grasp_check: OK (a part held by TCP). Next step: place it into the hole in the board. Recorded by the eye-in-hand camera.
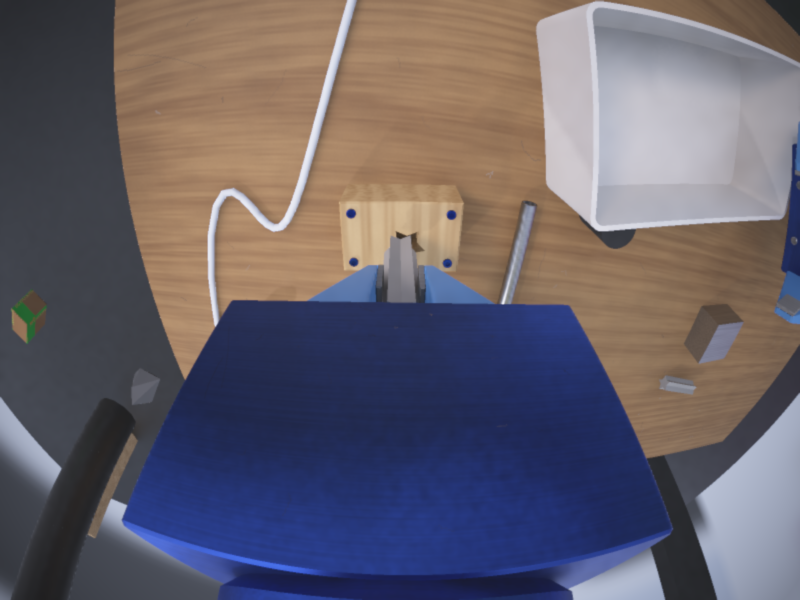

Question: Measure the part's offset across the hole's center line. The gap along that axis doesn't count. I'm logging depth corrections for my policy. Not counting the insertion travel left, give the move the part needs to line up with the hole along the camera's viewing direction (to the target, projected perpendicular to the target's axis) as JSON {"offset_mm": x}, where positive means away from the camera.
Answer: {"offset_mm": 2.3}
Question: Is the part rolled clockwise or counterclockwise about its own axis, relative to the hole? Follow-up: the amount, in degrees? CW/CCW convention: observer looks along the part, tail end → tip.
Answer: 0 degrees
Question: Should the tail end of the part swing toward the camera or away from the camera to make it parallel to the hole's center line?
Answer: Away
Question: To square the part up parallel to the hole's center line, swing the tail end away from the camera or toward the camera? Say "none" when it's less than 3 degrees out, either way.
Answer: none
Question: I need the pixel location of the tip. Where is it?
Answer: [400, 247]
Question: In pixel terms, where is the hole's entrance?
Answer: [406, 245]
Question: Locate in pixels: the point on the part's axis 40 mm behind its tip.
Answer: [400, 293]
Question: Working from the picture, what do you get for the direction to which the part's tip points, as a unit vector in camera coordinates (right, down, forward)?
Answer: [-0.01, -0.54, 0.84]
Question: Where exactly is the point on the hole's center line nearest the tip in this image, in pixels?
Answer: [407, 252]
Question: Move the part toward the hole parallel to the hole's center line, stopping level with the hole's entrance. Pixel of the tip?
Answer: [400, 240]
